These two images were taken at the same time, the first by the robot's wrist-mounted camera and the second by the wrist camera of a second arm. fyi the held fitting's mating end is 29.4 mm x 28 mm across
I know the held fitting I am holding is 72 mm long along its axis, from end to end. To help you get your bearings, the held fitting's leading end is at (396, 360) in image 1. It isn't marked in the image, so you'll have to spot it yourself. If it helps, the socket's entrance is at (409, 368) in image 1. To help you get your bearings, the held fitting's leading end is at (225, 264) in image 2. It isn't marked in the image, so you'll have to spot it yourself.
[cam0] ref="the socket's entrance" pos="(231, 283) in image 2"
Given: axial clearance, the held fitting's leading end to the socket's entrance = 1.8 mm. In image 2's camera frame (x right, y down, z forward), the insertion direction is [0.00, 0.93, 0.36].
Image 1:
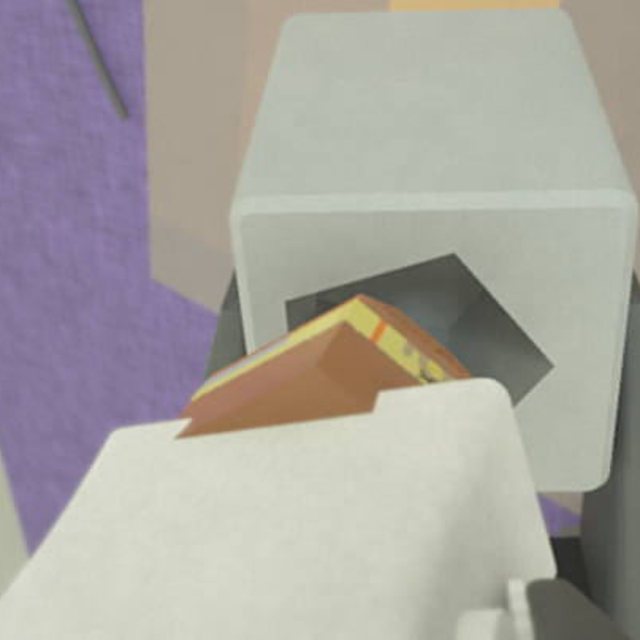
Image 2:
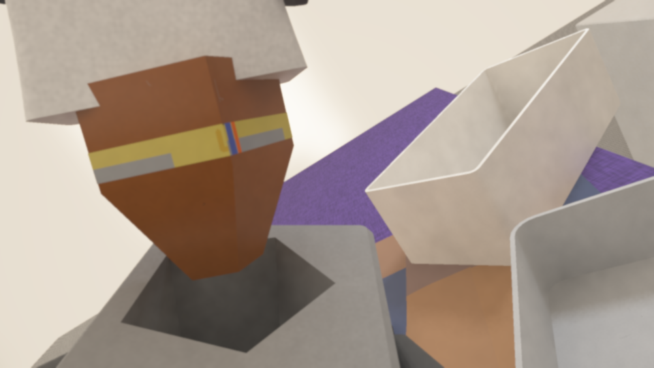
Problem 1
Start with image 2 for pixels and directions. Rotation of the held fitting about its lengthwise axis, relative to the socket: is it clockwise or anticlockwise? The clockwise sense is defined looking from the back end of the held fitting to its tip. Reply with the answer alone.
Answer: anticlockwise
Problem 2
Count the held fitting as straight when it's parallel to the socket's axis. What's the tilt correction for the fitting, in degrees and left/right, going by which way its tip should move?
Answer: 9° left
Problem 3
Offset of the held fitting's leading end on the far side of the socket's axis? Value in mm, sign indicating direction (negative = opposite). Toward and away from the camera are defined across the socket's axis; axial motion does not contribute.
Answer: 3
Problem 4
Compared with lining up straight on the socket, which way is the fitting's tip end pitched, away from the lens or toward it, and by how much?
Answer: Toward the lens, 14°
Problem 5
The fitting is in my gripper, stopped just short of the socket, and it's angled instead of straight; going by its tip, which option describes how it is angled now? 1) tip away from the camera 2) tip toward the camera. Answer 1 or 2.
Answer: 2
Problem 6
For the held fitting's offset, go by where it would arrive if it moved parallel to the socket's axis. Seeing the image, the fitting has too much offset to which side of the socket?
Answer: The left
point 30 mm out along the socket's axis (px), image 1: (408, 587)
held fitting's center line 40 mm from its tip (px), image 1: (275, 607)
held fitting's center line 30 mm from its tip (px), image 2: (176, 79)
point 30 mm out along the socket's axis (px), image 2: (213, 92)
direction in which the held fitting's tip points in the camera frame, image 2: [0.21, 0.96, 0.17]
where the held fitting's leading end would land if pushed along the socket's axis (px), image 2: (226, 273)
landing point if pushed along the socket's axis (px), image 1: (396, 350)
